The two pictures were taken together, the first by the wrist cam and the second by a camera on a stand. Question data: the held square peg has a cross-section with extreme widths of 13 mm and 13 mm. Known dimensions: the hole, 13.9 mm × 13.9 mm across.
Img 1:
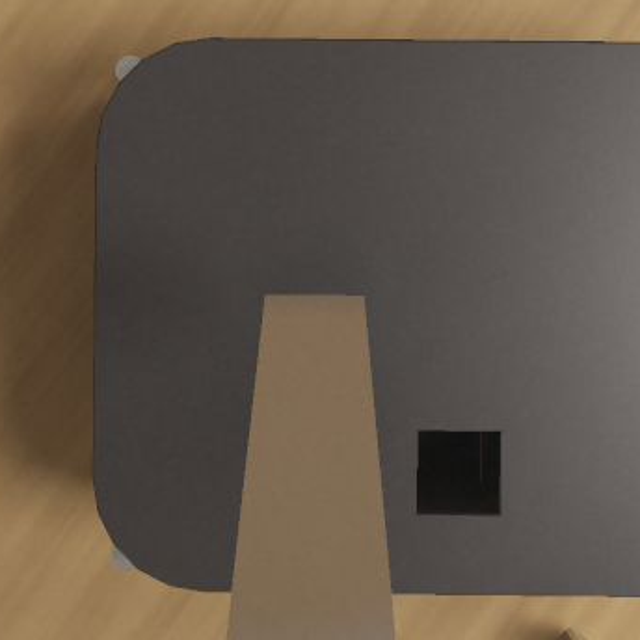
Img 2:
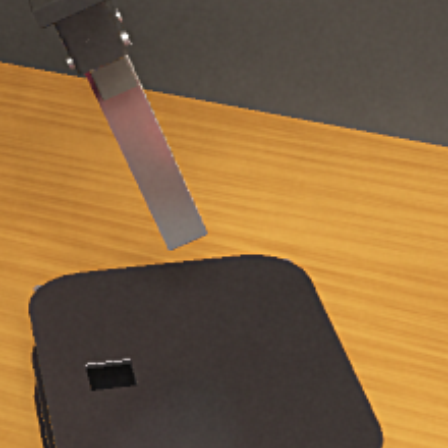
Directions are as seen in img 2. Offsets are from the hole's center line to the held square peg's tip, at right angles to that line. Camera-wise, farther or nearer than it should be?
Farther

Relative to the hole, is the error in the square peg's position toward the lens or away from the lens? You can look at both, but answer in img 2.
Away from the lens

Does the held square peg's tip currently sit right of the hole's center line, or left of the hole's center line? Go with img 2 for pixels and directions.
Right

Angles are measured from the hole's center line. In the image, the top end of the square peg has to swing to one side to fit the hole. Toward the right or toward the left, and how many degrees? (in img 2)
Toward the right, 21°

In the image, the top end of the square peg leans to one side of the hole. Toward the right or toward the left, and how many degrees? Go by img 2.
Toward the left, 21°

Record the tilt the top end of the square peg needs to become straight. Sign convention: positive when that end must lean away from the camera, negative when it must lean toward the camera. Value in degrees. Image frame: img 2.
3°

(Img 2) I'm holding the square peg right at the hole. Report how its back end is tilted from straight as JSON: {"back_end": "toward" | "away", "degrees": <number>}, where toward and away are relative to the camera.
{"back_end": "toward", "degrees": 3}
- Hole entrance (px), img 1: (458, 473)
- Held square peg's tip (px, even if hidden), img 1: (314, 335)
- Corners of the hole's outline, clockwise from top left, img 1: (417, 431), (500, 432), (499, 514), (416, 514)
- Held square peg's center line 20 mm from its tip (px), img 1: (313, 422)
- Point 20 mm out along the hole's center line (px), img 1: (479, 513)
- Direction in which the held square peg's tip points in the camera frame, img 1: [0.01, -0.36, 0.93]
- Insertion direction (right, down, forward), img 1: [0.00, 0.00, 1.00]
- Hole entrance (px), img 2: (111, 374)
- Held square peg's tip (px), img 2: (185, 233)
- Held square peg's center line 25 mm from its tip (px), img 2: (155, 169)
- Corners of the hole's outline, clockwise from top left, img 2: (85, 364), (130, 359), (137, 385), (91, 390)
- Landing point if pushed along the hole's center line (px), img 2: (186, 321)
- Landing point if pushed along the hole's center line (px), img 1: (314, 305)

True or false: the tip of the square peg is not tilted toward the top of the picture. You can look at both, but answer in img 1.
False
